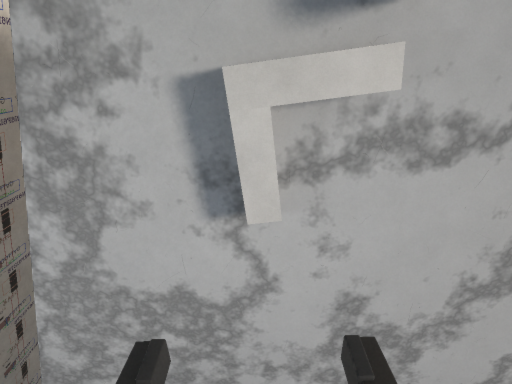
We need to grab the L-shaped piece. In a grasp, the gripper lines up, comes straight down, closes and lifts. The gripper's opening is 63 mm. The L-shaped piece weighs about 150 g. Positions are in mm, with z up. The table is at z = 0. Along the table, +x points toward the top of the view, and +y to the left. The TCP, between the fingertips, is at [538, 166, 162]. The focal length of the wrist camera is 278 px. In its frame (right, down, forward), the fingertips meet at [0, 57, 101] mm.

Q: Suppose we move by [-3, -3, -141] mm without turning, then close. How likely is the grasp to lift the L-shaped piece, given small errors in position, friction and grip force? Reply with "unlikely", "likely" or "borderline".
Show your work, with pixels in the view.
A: Open fingertips: [221, 192] and [297, 190]
Their height above the table: 20 mm
Way in: clear.
The fingers overlap it by 7 mm from their tips.
Width at the pads: 29 mm
Once gripped, the pads press on it about 5° from head-on.
Weight: about 150 g
Center of mass: [284, 118], 61 mm horizontally from the middle of where it's gripped
The pads can hold that.
Answer: likely
